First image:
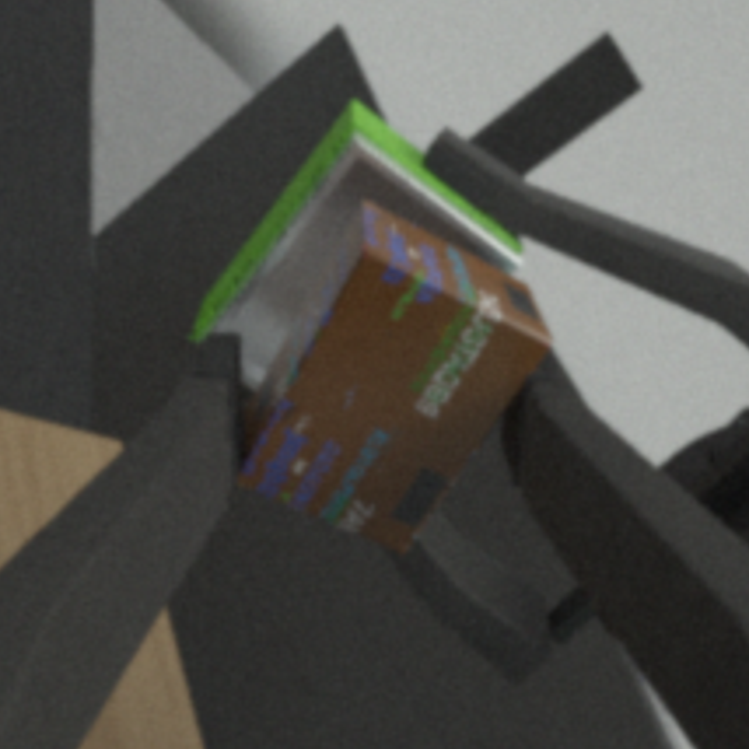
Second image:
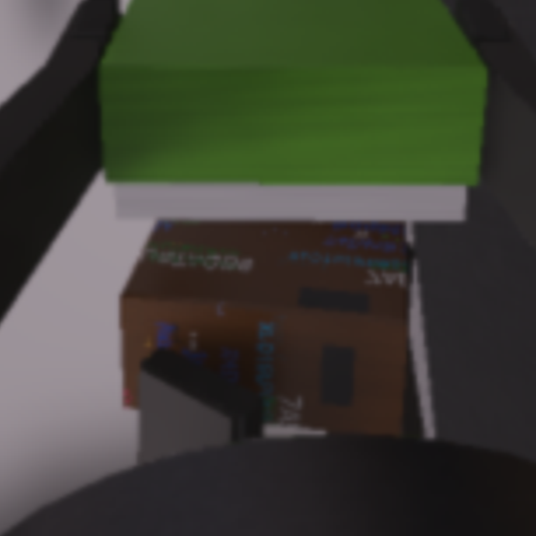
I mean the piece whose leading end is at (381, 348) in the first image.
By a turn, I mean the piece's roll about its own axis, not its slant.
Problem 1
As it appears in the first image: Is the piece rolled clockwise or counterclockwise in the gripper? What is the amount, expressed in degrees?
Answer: Clockwise, 27.3 deg
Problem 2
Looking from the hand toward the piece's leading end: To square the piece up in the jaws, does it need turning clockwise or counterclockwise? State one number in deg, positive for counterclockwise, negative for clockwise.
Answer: 27.3
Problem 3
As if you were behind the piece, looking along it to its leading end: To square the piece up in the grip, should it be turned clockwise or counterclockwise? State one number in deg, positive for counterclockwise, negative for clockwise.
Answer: 27.3
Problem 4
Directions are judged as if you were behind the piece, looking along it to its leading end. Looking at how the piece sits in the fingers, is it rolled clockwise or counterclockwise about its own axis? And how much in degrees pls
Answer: Clockwise, 27.3 deg
